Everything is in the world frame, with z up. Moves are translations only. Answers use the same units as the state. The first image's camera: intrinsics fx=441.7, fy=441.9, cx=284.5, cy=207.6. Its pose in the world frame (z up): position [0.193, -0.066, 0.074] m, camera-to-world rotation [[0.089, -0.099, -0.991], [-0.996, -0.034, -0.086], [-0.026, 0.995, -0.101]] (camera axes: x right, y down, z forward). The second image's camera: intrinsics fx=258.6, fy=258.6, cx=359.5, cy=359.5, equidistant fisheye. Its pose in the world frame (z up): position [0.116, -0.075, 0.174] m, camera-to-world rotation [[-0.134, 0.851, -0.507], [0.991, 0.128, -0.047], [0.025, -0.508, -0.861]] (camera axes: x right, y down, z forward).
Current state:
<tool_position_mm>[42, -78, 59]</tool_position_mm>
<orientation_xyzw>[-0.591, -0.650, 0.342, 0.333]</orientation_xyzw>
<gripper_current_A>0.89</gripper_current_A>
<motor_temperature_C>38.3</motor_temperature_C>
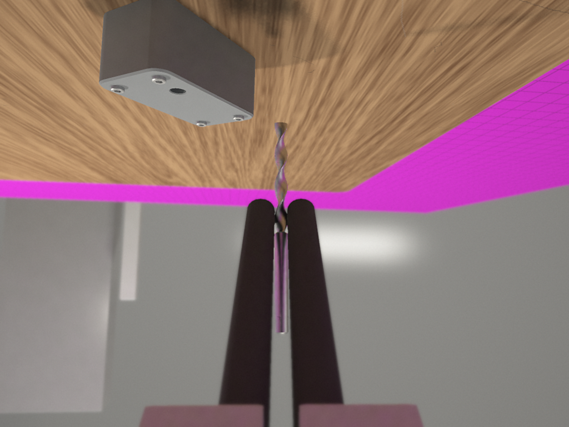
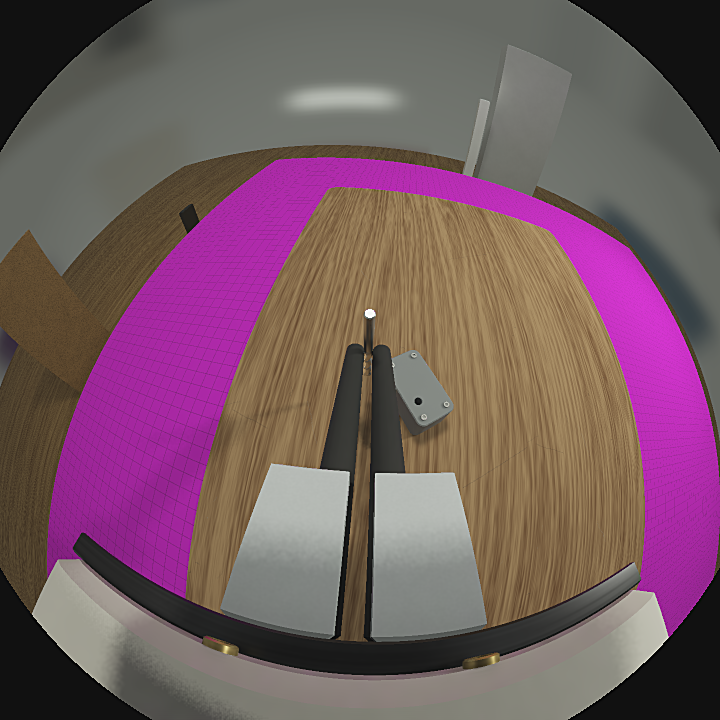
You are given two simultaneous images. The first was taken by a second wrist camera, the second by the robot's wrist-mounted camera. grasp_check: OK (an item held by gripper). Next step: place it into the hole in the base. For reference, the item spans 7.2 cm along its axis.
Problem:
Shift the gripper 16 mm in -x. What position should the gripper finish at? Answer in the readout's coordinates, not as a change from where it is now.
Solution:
[26, -78, 59]
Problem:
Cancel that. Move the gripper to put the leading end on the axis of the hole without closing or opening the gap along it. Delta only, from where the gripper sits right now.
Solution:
[12, 35, 0]
